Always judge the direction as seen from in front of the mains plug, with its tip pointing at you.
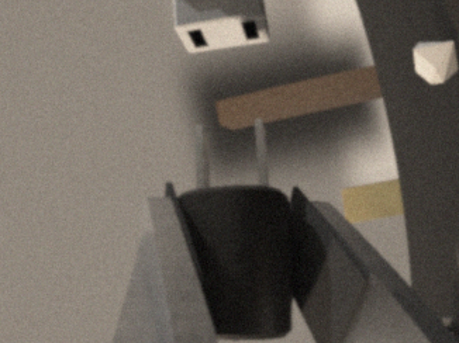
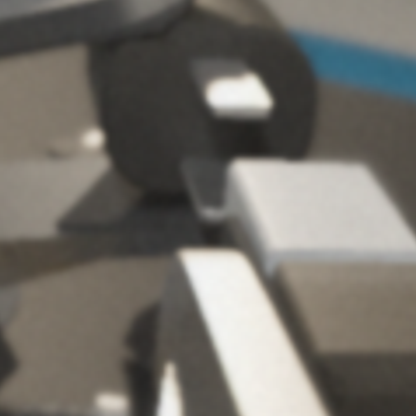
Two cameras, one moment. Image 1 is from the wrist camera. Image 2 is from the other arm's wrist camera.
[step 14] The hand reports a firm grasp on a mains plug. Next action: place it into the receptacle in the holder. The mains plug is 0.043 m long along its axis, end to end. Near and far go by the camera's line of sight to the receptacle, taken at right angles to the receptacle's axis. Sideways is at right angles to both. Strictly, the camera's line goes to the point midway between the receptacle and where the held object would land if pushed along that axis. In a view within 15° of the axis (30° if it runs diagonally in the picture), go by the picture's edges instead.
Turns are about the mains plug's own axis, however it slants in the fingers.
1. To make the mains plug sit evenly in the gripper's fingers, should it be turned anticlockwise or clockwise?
anticlockwise
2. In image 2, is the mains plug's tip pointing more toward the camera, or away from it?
toward
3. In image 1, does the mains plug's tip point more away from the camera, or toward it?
away
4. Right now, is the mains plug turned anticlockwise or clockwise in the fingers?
clockwise
